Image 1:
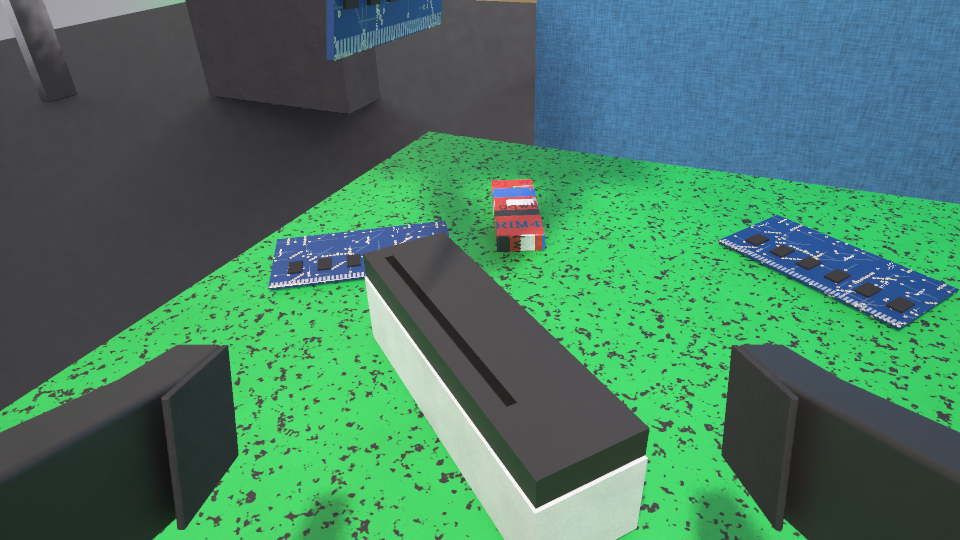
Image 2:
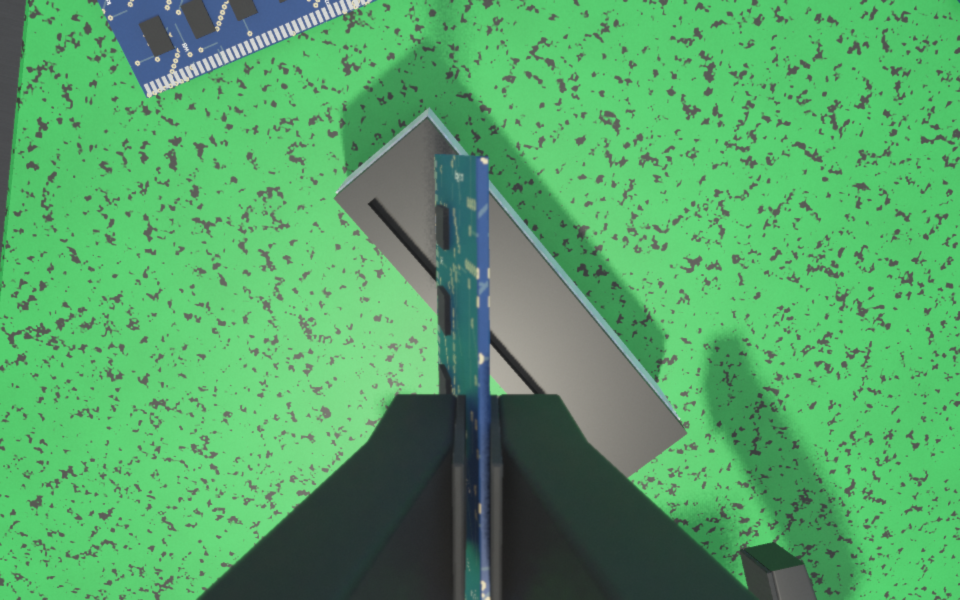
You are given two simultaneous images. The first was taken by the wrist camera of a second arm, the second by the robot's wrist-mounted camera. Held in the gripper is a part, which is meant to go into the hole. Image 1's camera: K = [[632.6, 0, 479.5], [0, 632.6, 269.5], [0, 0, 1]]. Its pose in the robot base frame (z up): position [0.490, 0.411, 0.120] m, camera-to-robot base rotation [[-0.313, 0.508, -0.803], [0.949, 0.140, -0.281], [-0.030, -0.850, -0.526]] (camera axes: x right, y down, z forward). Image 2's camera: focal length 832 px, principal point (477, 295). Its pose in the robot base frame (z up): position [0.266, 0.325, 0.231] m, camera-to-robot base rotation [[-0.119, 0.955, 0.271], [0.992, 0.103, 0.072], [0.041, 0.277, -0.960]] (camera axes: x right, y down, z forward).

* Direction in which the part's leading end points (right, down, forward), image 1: [-0.11, 0.88, 0.45]
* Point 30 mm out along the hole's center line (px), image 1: (433, 236)
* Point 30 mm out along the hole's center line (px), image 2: (481, 355)
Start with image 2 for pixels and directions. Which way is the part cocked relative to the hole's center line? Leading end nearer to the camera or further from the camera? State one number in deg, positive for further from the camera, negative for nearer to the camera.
6
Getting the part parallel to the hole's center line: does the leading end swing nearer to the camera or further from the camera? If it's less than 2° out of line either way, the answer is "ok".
Nearer
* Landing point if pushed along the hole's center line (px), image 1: (421, 294)
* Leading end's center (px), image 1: (396, 38)
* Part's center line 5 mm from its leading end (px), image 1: (397, 18)
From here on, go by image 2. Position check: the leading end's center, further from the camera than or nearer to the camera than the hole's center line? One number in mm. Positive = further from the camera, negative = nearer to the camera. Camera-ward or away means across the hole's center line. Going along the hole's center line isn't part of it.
-12.9
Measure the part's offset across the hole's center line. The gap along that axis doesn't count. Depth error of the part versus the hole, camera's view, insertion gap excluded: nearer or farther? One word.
nearer
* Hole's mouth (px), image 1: (439, 318)
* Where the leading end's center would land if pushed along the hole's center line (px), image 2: (442, 279)
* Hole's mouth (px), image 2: (476, 319)
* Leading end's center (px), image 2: (442, 393)
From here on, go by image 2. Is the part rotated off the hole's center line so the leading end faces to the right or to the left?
Left
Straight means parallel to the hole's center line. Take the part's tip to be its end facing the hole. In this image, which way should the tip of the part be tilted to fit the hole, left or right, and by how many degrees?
Right, 7 degrees
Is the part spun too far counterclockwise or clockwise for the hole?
Clockwise
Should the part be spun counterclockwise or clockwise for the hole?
Counterclockwise
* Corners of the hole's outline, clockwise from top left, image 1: (385, 258), (393, 255), (516, 401), (505, 405)
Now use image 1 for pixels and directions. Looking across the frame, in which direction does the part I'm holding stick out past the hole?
To the left.
